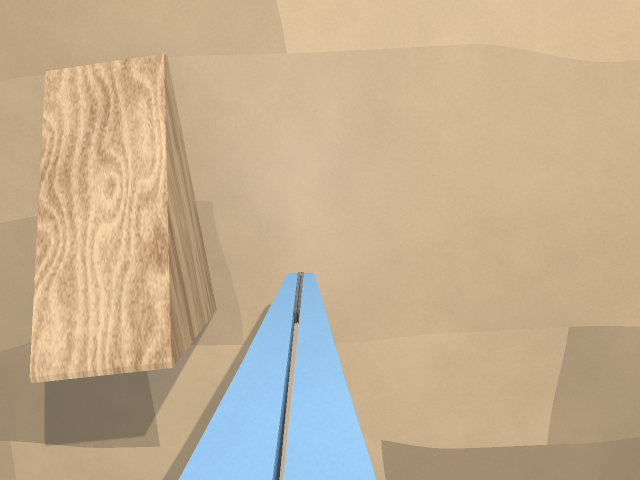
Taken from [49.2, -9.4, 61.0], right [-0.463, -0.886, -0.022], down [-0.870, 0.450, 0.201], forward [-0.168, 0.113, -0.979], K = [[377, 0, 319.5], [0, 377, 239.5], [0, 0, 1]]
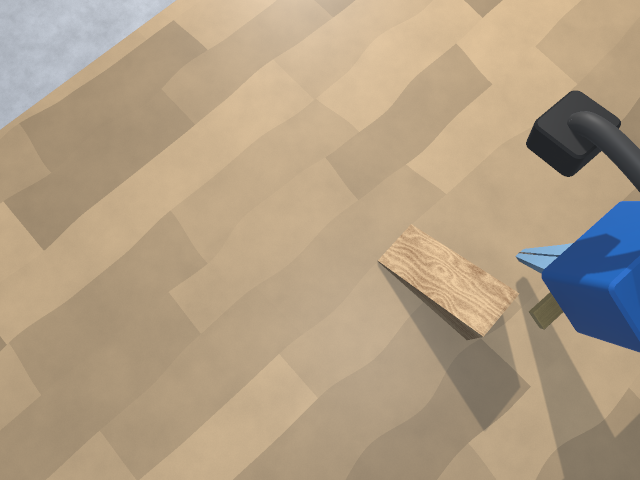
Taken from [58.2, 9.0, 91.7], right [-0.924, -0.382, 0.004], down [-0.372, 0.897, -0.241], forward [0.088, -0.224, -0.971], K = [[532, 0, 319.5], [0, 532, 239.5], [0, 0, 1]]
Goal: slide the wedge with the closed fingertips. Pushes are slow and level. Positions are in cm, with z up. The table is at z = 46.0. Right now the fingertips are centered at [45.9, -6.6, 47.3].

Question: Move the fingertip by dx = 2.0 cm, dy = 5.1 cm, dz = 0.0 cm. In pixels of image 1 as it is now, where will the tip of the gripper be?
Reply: [158, 292]

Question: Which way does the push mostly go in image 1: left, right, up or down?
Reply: left

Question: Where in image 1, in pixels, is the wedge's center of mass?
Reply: [126, 242]

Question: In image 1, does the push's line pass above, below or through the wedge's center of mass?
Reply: Below it

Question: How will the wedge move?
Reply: It slides, and turns clockwise by about 25° (seen from above).

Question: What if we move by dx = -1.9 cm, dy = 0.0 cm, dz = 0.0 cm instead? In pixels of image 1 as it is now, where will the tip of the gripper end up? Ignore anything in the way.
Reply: [324, 319]
